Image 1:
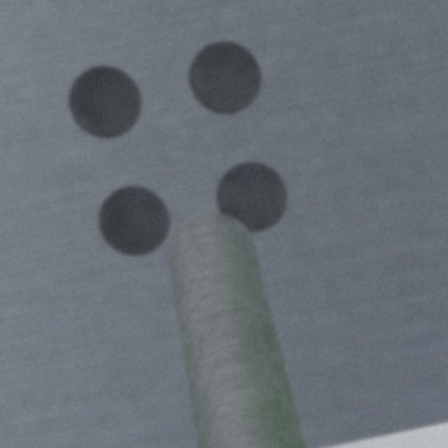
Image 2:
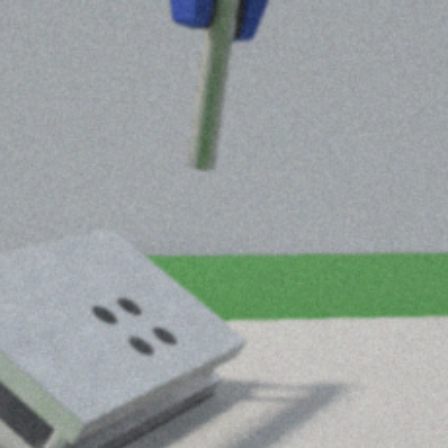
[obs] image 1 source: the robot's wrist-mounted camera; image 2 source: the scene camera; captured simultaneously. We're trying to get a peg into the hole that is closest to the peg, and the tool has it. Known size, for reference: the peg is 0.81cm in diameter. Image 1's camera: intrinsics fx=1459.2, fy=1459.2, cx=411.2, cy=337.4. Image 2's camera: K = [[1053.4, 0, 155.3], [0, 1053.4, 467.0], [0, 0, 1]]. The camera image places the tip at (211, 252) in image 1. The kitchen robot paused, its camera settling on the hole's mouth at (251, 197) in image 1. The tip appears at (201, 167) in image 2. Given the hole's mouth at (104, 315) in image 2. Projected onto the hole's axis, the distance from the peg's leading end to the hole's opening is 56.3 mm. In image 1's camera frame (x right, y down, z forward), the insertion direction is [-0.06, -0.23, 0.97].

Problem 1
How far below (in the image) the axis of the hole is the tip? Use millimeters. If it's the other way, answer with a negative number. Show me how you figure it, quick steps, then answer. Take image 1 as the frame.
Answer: Tip at (211, 252), hole at (251, 197)
Gap along the axis ≈ 56.3 mm
Pushed straight in, it lands at (245, 178)
Its miss has a component of 19.1 px toward the top of the picture
Scale that way ≈ 7.71 px/mm
Offset = 19.1 / 7.71 = 2.5 mm
Final answer: -2.5
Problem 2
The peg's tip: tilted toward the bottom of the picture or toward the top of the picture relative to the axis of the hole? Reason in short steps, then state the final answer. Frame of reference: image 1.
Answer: Tip at (211, 252)
20 mm back along its center line: (237, 377)
If it were straight, that would be at (191, 295)
The difference has a component of 87.0 px toward the bottom of the picture
At about 12.25 px/mm, that's 87.0 / 12.25 = 7.1 mm
Its tail end leans asin(7.1 / 20) = 21° that way, so its tip points toward the top of the picture
Final answer: Up
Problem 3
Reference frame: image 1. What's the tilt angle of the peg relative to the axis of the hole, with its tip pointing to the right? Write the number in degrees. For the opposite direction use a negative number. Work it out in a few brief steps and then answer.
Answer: Tip at (211, 252)
20 mm back along its center line: (237, 377)
If it were straight, that would be at (191, 295)
The difference has a component of 41.9 px to the right
At about 12.65 px/mm, that's 41.9 / 12.65 = 3.3 mm
Its tail end leans asin(3.3 / 20) = 9° that way, so its tip points to the left
Final answer: -9
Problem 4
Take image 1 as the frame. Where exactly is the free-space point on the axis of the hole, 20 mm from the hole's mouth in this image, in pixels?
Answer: (243, 220)
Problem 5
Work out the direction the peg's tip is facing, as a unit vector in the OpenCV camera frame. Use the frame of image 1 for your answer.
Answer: [-0.22, -0.55, 0.80]
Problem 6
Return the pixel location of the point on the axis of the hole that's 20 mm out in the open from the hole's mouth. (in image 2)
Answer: (134, 263)
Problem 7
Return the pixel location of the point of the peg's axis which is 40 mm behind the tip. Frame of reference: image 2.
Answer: (221, 16)
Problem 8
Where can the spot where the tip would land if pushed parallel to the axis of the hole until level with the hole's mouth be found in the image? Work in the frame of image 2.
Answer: (111, 320)
